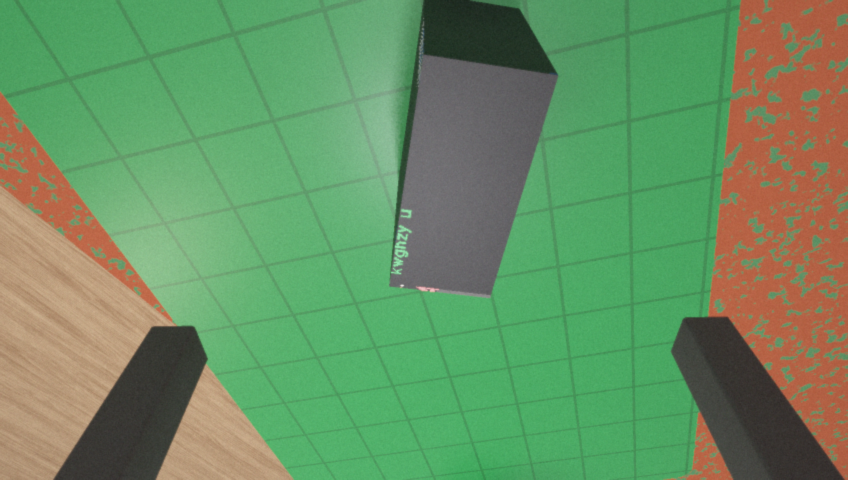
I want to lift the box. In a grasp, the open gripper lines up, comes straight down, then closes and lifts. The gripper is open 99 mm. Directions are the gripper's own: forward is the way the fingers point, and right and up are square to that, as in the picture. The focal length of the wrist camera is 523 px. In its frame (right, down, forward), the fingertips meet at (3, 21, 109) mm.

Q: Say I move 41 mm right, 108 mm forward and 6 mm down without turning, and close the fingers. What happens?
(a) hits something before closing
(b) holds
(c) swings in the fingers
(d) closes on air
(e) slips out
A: a
